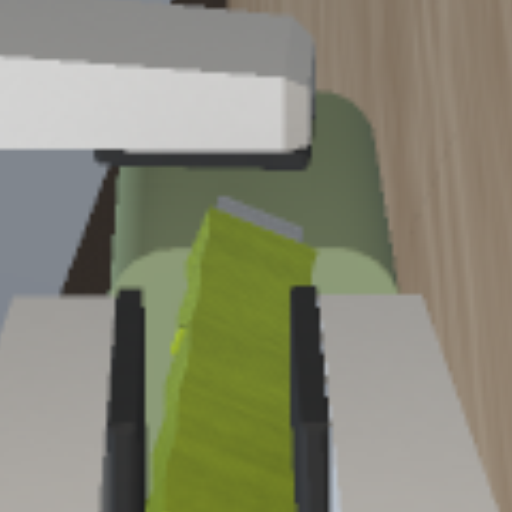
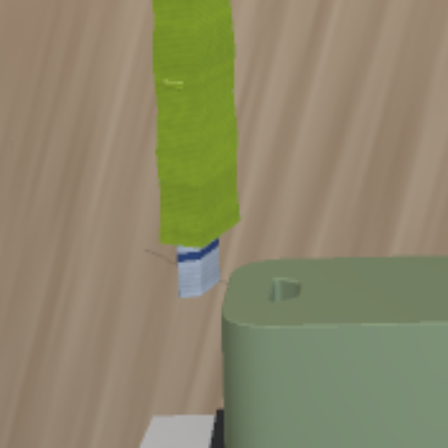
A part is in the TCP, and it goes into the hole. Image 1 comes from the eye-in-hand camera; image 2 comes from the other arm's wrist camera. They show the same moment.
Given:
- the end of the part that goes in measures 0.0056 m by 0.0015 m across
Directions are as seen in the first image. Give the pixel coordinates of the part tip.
[256, 221]
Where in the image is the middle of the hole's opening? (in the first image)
[259, 321]
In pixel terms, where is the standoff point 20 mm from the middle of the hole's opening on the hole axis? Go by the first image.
[268, 495]
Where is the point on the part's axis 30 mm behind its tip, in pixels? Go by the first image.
[223, 481]
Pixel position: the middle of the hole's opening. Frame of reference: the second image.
[285, 288]
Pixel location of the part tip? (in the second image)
[202, 287]
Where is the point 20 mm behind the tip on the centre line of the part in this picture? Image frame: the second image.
[194, 48]
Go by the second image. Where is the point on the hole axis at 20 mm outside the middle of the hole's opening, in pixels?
[279, 46]
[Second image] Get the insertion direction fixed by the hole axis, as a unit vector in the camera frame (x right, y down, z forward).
[0.02, 1.00, 0.08]
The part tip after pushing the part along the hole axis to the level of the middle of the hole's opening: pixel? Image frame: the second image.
[202, 291]
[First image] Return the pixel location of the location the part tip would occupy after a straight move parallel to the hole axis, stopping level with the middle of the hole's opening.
[256, 218]
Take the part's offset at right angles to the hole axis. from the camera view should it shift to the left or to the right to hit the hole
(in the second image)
to the right
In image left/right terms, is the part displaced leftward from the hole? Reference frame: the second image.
Yes
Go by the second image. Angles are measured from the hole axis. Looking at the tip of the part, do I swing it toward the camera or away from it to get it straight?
Toward
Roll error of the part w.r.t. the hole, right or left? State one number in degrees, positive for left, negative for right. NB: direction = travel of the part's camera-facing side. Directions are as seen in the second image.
22
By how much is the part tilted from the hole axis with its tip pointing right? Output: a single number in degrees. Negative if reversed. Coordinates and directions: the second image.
0
